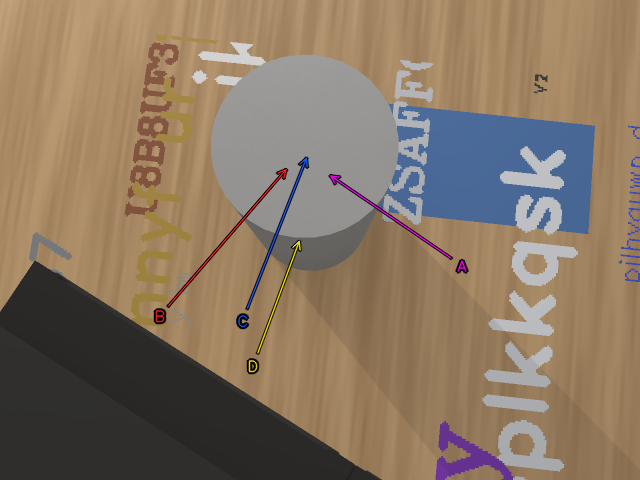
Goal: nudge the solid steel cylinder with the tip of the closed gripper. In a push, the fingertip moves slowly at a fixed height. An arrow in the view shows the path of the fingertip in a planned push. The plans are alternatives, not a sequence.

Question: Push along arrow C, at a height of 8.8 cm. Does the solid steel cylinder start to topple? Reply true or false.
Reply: true

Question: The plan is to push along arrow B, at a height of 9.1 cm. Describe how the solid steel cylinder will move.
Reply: It starts to tip over.

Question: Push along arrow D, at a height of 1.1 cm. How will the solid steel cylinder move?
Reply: It slides along, and stays upright.
